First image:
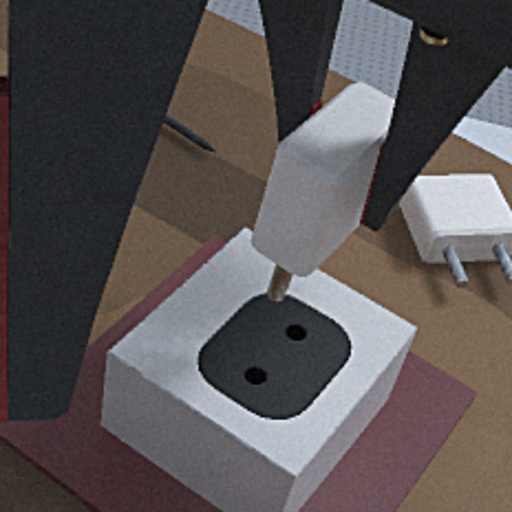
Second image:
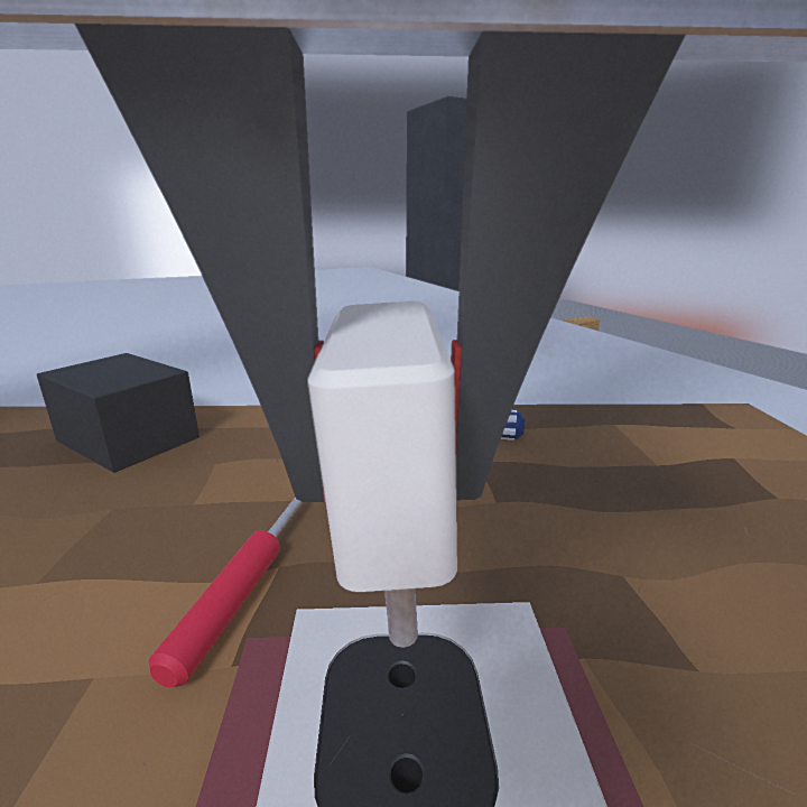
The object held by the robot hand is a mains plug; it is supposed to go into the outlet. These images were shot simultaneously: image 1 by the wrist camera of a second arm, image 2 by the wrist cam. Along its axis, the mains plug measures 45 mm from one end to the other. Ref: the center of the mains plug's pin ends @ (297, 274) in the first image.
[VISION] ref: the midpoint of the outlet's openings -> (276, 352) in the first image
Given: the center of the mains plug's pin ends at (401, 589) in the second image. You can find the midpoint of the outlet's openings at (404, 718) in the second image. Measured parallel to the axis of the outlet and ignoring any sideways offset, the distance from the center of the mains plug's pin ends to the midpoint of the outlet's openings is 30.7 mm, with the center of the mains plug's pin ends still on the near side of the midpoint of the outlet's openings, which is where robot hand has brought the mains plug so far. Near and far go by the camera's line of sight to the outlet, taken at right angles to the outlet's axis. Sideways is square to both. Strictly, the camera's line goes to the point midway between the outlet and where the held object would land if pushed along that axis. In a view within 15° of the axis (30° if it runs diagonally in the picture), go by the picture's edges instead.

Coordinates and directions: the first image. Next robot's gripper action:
Swing the mains plug's back end 4 deg left, pivoting on its bottom. Shift the mains plug 1.3 mm farther from the camera. Then push it straight in.
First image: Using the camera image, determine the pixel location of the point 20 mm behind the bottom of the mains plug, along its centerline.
(319, 213)
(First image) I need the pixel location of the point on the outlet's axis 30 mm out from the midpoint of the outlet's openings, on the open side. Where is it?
(297, 272)
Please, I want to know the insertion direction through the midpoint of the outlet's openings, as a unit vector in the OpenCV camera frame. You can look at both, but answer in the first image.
[0.01, 0.73, 0.68]
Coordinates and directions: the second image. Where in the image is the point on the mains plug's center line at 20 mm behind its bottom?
(394, 490)
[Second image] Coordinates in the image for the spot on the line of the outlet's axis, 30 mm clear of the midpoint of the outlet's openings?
(405, 598)
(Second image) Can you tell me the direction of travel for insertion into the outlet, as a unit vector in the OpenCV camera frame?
[-0.01, 0.92, 0.38]
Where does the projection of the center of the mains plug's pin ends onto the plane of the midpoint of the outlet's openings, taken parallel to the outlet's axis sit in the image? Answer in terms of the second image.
(401, 712)
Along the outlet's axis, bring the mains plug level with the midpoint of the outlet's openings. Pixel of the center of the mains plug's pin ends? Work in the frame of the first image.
(275, 356)
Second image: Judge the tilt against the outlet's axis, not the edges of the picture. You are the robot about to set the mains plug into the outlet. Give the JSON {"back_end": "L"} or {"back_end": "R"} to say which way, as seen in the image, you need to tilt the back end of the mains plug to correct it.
{"back_end": "R"}
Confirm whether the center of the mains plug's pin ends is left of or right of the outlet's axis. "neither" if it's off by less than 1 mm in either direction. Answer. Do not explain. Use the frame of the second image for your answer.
neither
